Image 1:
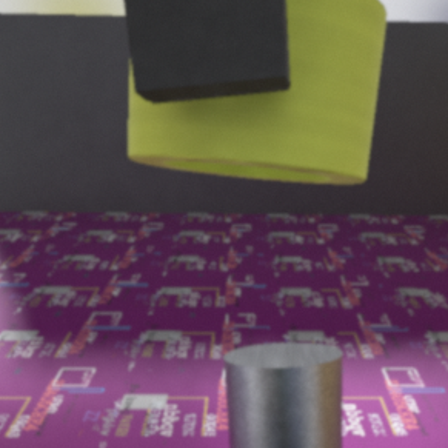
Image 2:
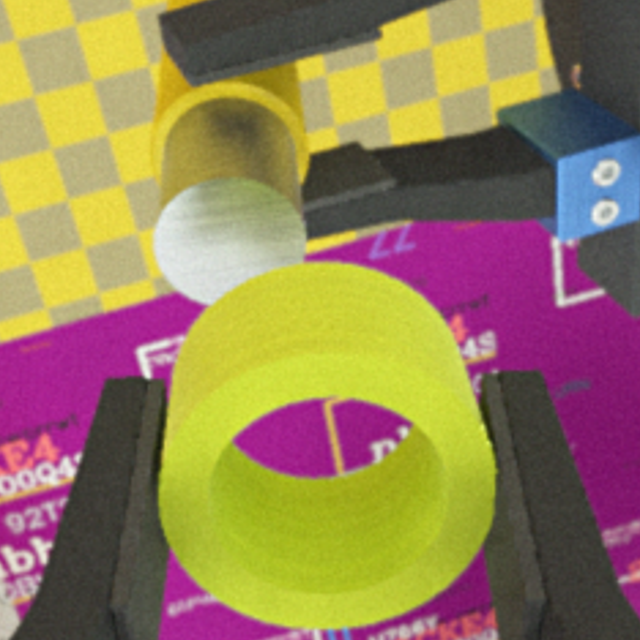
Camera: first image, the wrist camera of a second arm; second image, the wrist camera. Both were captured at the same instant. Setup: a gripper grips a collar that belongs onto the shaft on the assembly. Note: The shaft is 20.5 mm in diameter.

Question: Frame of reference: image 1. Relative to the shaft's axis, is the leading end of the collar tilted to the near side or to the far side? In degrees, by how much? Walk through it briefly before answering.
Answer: If it were straight, the collar would be seen about 93° from end-on
It's seen about 93° from end-on
Its back end leans 93 - 93 = 0°
Answer: 0°
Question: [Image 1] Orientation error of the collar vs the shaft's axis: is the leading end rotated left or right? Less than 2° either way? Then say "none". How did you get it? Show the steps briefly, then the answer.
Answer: Leading end at (248, 171)
10 mm back along its center line: (253, 94)
If it were straight, that would be at (244, 94)
The difference has a component of 9.2 px right
At about 7.18 px/mm, that's 9.2 / 7.18 = 1.3 mm
Its back end leans asin(1.3 / 10) = 7° that way, so its leading end points left
Answer: Left
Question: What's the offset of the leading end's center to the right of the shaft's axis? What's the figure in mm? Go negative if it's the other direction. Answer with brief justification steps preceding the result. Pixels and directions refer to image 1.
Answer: Leading end at (248, 171), shaft at (282, 354)
Gap along the axis ≈ 28.9 mm
Pushed straight on, it lands at (257, 367)
Its miss has a component of 26.1 px left
Scale that way ≈ 6.04 px/mm
Offset = 26.1 / 6.04 = 4.3 mm
Answer: -4.3
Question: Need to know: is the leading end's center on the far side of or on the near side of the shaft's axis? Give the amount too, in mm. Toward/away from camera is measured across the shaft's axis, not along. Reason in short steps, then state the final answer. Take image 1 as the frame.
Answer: Image 1: leading end at (248, 171), shaft at (282, 354)
Image 2: leading end at (318, 393), shaft at (230, 244)
Let g be the gap along the axis, d the offset away from image 1's camera, and s the offset to the right in image 1
s ≈ -4.3 mm
In image 1 it looks 26.3 mm out along the axis: 0.98 g + 0.2 d = 26.3
In image 2 it looks 9.9 mm across the axis (right is positive): -0.99 d - 0.16 s = 9.9
Solving: g = 28.7 mm, d = -9.3 mm
Answer: Near side, 9.3 mm
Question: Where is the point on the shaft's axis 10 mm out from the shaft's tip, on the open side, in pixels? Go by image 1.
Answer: (280, 295)
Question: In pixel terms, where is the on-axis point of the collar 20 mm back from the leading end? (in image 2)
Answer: (328, 497)
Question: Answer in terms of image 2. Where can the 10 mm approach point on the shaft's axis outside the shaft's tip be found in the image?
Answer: (231, 285)
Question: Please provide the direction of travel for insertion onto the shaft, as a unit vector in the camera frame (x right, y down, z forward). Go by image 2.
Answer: [-0.05, -0.55, 0.84]
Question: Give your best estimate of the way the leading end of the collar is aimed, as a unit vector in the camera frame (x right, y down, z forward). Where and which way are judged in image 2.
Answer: [-0.03, -0.44, 0.90]
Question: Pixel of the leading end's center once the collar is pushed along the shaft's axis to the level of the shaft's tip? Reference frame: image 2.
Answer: (303, 261)
